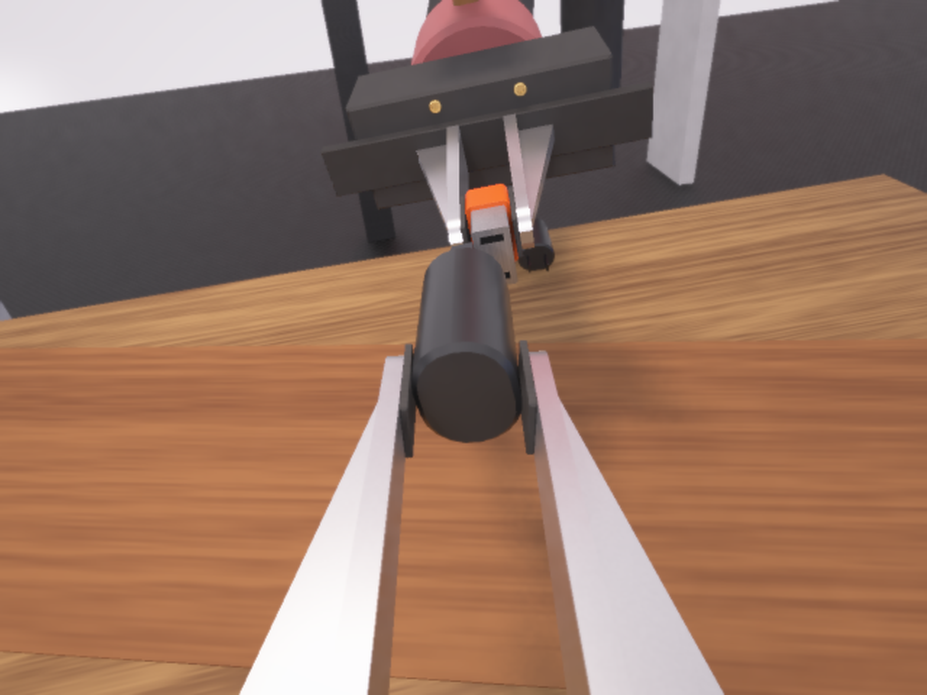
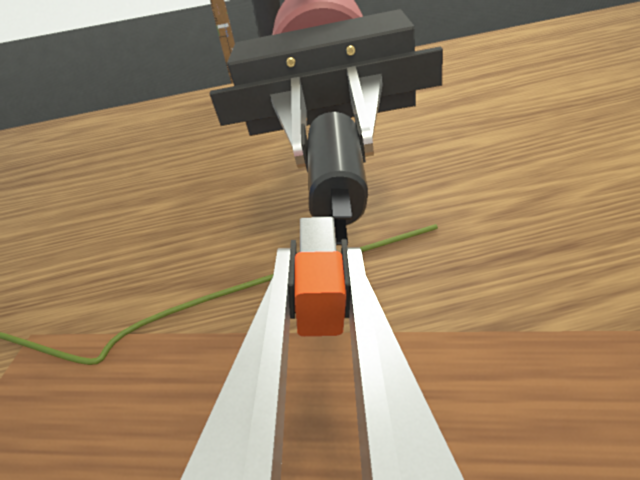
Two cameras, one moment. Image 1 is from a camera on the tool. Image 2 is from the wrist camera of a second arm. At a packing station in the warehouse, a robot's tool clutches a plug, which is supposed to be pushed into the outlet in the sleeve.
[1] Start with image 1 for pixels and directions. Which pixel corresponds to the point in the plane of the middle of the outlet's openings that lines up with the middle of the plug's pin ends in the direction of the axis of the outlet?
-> x=467, y=261

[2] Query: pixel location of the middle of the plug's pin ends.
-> x=467, y=265

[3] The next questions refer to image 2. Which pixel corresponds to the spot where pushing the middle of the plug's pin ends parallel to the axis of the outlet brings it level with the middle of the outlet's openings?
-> x=341, y=236

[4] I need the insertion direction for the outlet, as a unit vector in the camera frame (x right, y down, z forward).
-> [0.03, 0.69, -0.72]

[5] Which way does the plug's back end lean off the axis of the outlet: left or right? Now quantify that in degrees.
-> 1 degree right

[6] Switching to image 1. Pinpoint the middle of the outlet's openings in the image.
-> x=495, y=258

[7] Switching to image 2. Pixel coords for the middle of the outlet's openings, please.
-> x=316, y=238

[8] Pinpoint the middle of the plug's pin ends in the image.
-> x=340, y=231

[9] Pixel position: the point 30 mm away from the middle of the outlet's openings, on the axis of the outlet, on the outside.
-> x=314, y=185

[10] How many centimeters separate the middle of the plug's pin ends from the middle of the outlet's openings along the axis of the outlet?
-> 0.22 cm

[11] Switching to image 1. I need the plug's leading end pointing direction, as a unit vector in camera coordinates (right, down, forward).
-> [0.01, -0.55, 0.83]

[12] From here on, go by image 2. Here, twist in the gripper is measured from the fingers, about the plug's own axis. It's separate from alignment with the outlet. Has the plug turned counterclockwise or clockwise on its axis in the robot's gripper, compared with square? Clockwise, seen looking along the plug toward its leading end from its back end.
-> Counterclockwise

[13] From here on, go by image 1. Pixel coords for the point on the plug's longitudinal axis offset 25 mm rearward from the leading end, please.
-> x=467, y=308

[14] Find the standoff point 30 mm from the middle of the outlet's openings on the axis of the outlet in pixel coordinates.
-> x=500, y=309

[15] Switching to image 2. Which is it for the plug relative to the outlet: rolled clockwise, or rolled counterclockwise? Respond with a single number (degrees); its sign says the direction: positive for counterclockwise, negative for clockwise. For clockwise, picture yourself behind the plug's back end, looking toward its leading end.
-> 3

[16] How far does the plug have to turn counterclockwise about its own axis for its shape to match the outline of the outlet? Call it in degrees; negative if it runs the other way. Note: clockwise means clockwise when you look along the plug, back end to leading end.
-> -3
